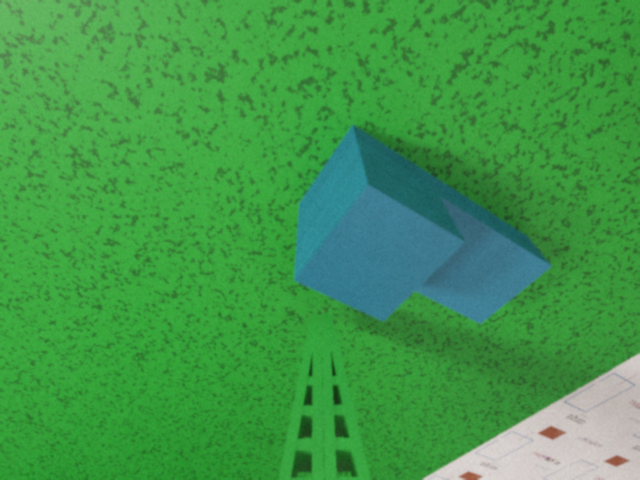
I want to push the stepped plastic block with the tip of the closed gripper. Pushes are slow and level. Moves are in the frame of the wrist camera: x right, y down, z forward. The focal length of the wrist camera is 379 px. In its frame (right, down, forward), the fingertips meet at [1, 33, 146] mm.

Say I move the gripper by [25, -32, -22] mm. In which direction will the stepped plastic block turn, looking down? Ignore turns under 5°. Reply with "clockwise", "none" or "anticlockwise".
none

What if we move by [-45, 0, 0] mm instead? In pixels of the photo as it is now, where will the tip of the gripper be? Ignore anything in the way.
[205, 325]

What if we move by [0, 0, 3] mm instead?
[321, 323]

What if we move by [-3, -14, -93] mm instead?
[301, 373]
